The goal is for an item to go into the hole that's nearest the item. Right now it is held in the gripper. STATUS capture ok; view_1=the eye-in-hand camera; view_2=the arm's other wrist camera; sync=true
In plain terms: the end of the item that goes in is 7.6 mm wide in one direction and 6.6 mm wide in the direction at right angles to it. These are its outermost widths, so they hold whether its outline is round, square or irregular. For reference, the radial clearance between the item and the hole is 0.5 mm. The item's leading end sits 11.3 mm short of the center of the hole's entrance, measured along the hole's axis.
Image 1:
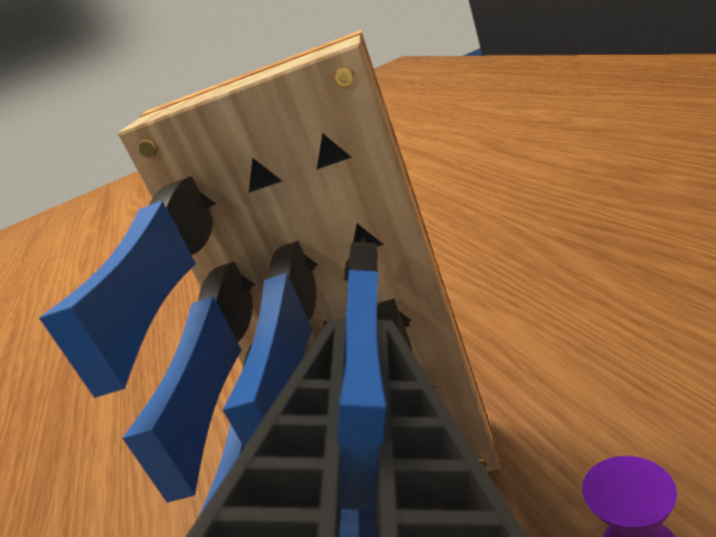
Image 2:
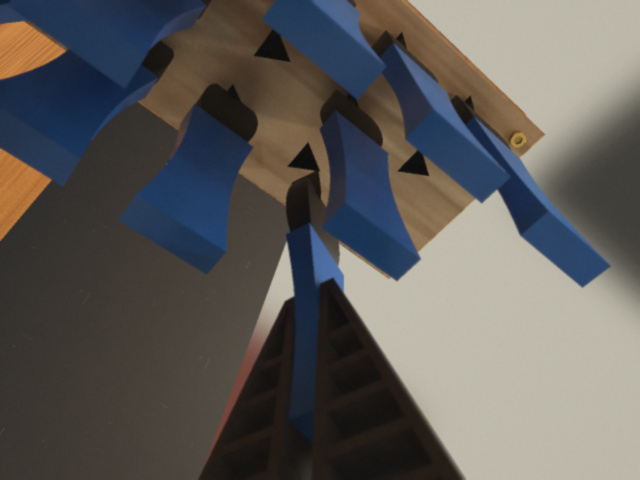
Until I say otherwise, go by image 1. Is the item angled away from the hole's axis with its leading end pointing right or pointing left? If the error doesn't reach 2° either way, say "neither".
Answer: neither
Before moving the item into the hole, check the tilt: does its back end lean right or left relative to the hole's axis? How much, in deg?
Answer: 0°
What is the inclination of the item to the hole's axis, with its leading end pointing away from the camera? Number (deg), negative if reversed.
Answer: +6
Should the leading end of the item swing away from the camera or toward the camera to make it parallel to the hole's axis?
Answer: Toward
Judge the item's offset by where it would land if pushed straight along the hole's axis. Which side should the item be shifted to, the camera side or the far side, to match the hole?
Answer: The far side, 2 mm.
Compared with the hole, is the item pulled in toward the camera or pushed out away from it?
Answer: Pulled in
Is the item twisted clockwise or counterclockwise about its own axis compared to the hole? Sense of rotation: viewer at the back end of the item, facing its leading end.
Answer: Clockwise
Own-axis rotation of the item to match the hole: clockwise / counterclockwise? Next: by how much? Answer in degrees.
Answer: 23° counterclockwise
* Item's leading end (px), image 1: (362, 254)
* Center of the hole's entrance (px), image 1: (363, 240)
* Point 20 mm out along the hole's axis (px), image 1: (363, 277)
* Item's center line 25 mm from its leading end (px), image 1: (361, 298)
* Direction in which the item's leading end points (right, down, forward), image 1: [0.01, -0.36, 0.93]
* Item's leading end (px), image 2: (309, 182)
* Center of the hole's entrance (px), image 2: (305, 160)
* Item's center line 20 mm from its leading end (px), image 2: (313, 227)
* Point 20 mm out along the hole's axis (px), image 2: (304, 193)
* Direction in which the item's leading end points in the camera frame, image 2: [-0.06, -0.59, 0.81]
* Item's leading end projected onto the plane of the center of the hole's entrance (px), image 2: (309, 164)
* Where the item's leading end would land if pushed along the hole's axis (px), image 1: (362, 235)
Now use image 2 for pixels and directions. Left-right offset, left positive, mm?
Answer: -1 mm
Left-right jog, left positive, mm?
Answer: 1 mm
